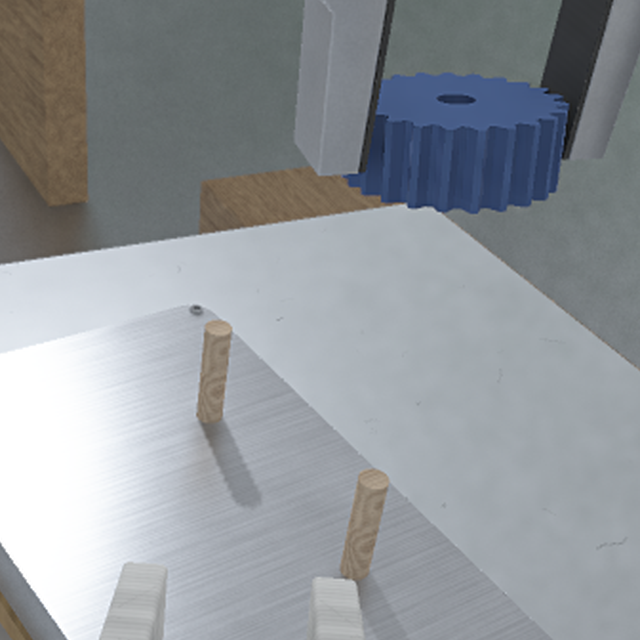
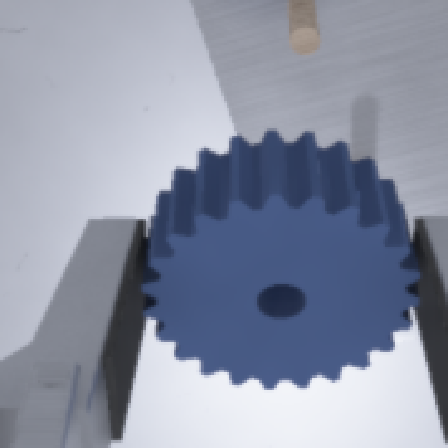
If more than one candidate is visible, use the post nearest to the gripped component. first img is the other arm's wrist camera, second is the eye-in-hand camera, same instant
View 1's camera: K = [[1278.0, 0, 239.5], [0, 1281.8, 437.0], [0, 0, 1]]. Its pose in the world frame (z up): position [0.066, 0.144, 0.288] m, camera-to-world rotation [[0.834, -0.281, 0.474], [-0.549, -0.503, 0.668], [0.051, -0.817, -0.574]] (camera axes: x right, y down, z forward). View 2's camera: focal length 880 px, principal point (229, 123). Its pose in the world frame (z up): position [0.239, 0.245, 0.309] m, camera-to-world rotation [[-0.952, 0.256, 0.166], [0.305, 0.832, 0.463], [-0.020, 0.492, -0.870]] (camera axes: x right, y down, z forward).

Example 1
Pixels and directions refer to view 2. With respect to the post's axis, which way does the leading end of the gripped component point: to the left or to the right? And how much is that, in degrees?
Left, 1 degree
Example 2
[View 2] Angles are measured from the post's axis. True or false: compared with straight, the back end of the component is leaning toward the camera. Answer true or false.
false
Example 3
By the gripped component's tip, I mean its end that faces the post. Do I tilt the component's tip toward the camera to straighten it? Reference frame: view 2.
No.
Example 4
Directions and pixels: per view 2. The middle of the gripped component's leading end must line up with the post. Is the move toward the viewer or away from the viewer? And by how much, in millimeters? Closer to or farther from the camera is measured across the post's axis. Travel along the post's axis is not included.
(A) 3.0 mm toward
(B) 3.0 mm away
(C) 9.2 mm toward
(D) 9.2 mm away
C
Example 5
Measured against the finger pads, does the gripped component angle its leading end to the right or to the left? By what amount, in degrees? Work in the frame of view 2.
Left, 2 degrees
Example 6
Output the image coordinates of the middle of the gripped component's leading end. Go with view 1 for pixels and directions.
(448, 177)
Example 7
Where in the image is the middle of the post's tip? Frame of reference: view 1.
(373, 478)
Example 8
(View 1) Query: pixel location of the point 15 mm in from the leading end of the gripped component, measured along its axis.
(454, 112)
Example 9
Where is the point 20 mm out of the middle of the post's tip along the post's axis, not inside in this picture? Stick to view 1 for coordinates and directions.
(386, 419)
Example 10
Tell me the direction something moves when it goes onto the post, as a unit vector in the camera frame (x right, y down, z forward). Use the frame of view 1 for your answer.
[-0.10, 0.77, 0.63]
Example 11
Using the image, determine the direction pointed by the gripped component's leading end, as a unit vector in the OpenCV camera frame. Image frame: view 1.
[-0.01, 0.87, 0.49]
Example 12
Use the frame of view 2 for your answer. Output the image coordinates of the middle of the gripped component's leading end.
(277, 232)
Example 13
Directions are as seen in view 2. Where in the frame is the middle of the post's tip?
(305, 41)
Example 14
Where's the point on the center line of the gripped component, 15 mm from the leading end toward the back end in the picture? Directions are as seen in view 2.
(280, 289)
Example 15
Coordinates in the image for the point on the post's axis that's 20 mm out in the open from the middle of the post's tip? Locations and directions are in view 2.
(307, 67)
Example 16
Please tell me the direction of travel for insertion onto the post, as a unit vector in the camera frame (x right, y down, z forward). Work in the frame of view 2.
[0.04, -0.42, 0.91]
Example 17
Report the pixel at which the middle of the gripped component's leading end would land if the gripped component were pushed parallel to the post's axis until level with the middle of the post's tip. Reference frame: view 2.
(275, 74)
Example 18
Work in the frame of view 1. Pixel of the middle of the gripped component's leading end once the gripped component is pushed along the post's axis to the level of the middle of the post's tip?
(388, 452)
